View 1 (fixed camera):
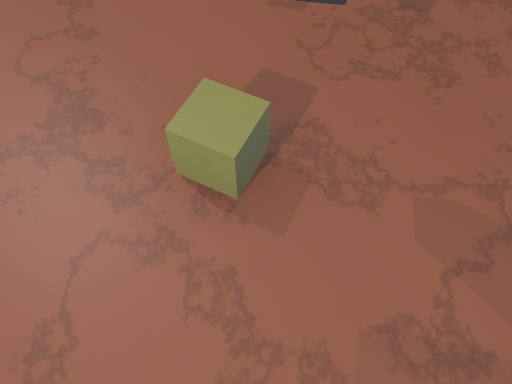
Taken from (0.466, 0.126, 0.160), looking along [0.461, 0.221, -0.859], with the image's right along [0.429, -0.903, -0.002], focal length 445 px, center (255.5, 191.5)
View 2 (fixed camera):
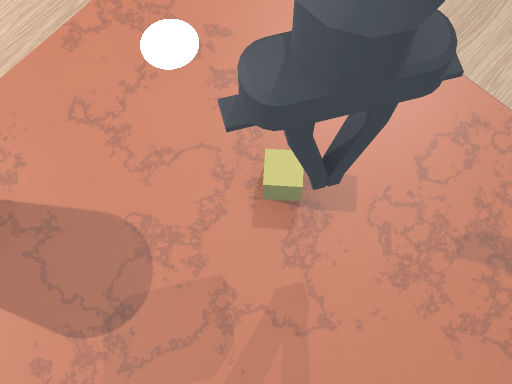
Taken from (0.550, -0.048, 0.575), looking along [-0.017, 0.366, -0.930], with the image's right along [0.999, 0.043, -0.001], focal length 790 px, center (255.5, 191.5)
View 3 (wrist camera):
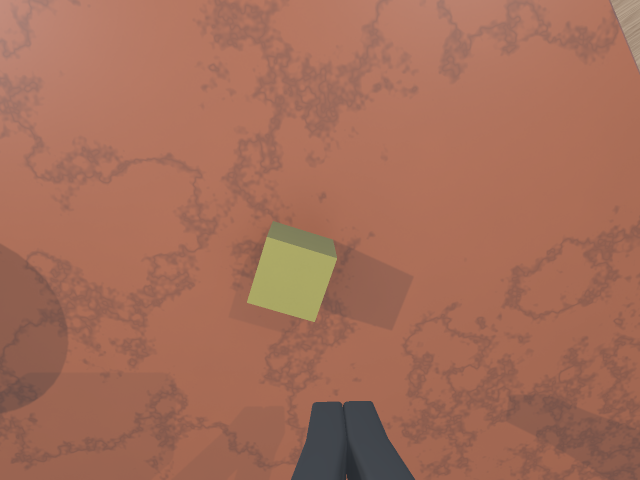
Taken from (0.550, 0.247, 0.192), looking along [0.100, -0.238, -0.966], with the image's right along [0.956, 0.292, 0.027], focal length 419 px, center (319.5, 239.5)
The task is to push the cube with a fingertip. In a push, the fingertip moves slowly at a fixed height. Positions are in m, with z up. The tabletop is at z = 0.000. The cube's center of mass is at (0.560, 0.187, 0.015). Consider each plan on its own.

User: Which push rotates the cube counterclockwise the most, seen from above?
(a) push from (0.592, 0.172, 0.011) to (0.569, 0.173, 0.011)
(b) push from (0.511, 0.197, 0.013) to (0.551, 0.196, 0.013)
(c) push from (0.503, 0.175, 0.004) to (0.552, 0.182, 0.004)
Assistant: (c)

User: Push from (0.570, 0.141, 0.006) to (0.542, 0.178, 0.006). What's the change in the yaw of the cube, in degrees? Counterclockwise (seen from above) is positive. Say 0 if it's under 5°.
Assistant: -32

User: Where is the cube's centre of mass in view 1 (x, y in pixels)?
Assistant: (221, 139)

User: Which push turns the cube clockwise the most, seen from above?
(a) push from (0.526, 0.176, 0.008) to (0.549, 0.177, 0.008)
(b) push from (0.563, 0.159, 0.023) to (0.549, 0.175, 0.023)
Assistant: (b)

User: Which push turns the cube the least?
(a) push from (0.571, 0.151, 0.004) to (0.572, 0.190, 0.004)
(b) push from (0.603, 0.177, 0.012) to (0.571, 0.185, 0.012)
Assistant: (b)
